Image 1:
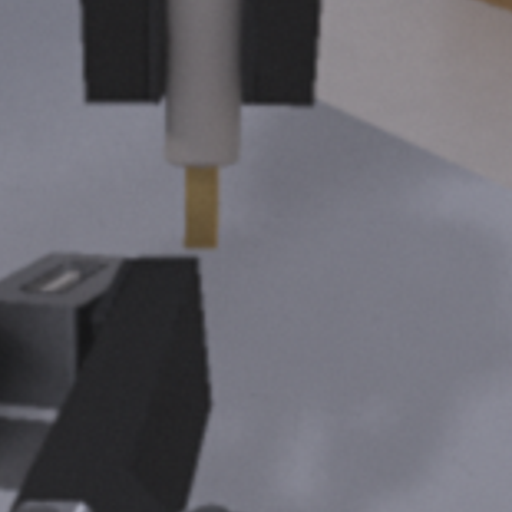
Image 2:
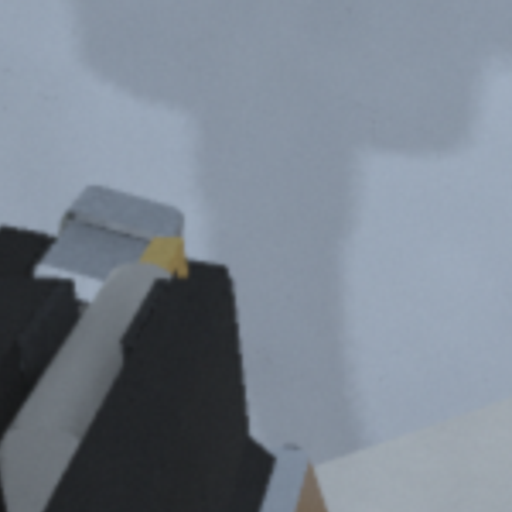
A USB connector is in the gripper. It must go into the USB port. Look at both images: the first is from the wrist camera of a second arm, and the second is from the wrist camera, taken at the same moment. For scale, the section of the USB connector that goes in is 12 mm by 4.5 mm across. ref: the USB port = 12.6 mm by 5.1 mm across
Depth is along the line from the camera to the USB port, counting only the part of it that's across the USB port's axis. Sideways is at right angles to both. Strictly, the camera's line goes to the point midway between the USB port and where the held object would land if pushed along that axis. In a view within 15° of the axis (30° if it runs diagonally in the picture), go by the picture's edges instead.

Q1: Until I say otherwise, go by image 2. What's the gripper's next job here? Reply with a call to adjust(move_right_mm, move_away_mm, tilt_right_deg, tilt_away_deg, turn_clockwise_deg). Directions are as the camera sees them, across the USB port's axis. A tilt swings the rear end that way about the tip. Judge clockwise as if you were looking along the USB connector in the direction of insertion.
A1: adjust(-7.8, 19.4, 0, 1, 18)
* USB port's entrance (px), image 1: (64, 277)
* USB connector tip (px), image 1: (202, 239)
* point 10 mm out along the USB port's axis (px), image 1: (64, 202)
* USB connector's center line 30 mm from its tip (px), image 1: (205, 31)
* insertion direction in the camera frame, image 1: [-0.03, 0.99, 0.10]
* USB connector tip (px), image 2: (173, 273)
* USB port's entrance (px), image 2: (73, 336)
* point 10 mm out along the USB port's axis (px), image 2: (47, 376)
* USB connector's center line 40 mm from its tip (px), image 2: (75, 449)
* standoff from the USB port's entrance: 1.6 mm
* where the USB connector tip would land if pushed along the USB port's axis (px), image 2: (176, 267)
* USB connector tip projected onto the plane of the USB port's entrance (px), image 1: (201, 250)
